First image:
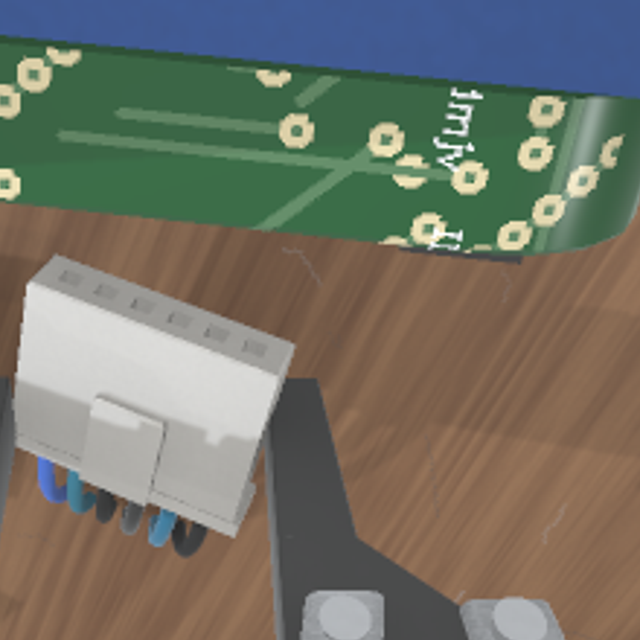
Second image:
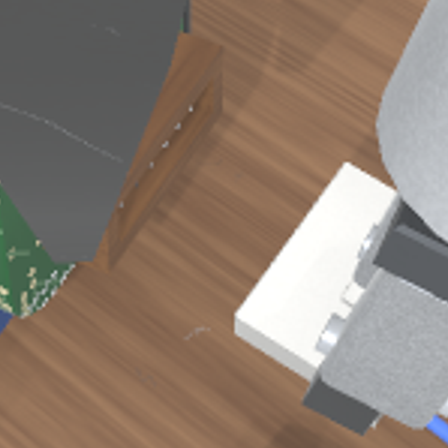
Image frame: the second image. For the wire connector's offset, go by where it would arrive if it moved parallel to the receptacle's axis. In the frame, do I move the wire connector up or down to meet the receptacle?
up

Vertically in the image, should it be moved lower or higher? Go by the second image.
Higher

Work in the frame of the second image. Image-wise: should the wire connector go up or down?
Up

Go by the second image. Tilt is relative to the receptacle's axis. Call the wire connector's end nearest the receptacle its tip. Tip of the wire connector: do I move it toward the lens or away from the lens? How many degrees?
Away from the lens, 2°

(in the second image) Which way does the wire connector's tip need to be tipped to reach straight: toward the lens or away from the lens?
Away from the lens, by 2°.

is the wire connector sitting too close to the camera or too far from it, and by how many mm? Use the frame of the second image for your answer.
too far from the camera, 4.1 mm

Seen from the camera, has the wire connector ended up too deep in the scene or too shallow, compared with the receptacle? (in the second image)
Too deep

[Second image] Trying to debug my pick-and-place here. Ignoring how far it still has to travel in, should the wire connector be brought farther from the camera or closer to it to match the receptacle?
Closer

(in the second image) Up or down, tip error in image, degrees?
Up 11°
